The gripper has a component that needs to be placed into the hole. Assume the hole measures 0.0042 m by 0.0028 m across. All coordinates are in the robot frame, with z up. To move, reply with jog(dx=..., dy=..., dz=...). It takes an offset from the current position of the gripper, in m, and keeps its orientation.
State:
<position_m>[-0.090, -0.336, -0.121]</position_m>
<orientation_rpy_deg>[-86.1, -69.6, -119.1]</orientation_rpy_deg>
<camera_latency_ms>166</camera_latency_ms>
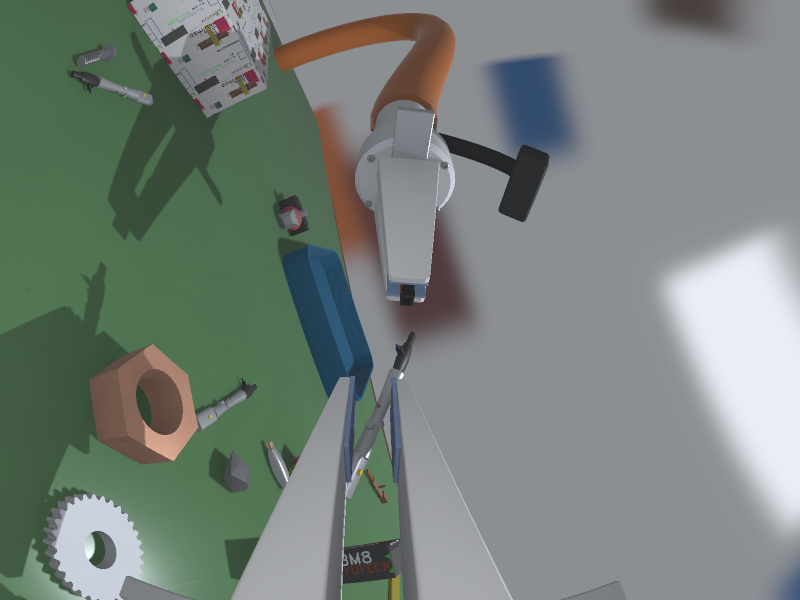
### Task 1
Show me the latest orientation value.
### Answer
[-86.1, -69.6, -119.1]
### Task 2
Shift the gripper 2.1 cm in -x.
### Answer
jog(dx=-0.021, dy=0.000, dz=0.000)
